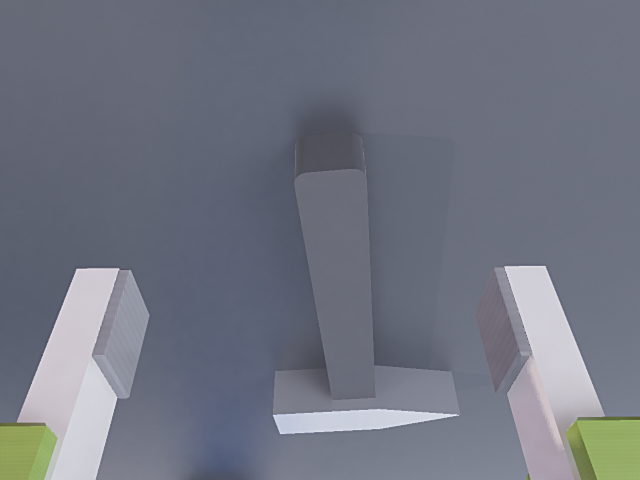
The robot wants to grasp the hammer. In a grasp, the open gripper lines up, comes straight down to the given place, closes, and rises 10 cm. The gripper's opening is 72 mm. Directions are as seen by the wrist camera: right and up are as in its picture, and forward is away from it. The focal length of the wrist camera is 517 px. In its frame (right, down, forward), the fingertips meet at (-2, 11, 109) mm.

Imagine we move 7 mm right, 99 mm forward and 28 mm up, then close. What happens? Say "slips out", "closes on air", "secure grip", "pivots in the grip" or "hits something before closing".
pivots in the grip

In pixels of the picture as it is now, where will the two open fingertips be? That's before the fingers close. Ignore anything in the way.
(244, 196) and (422, 196)

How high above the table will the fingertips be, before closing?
7 mm
